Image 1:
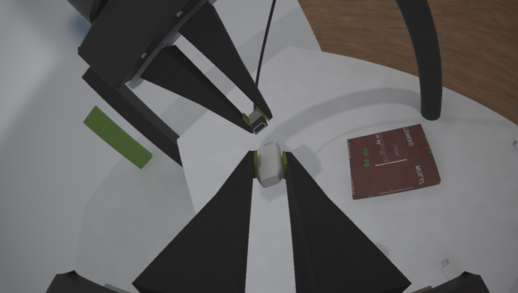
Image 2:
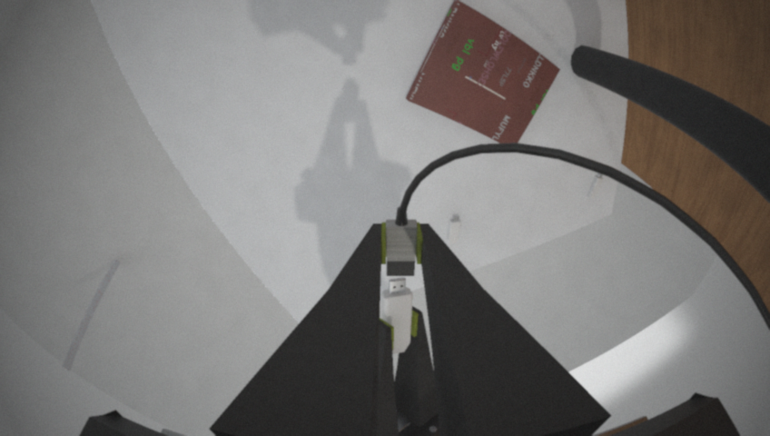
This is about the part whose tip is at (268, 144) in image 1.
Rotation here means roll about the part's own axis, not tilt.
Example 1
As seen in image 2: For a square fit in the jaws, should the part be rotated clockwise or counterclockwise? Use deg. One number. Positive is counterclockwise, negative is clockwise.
26
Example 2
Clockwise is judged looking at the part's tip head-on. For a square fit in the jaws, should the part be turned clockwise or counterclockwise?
Counterclockwise
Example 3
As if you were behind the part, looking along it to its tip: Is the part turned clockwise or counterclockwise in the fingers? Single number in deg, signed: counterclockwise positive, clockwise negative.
26
